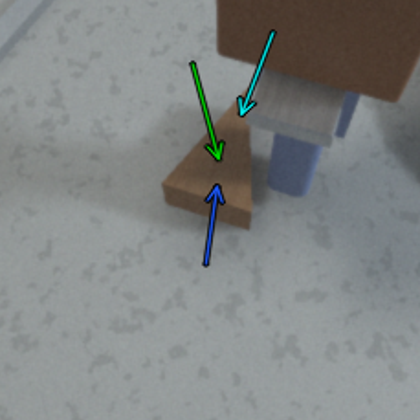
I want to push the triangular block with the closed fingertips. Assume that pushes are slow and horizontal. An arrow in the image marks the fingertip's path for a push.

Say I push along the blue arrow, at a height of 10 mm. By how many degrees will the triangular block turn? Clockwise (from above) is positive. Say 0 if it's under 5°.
0
